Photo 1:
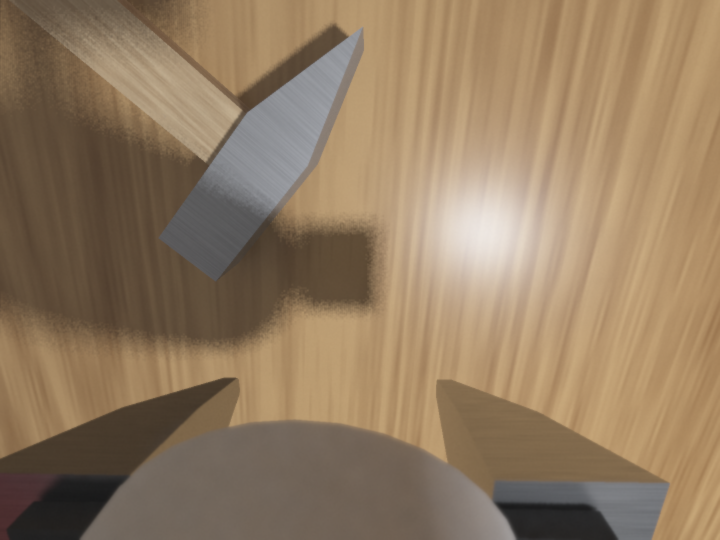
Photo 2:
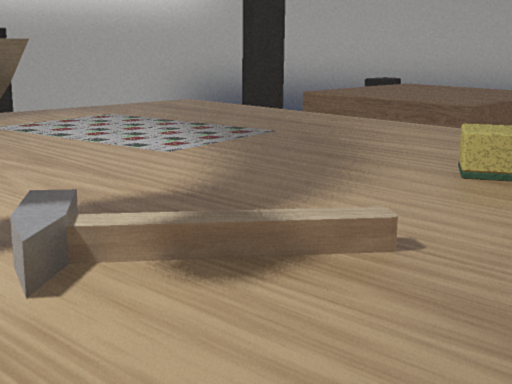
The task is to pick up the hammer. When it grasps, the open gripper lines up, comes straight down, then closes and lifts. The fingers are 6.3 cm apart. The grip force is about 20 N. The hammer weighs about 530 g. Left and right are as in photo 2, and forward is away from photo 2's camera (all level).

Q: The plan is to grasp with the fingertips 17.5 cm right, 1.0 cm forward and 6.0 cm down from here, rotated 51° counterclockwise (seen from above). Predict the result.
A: It swings in the fingers, since they grip too far from its center of mass.
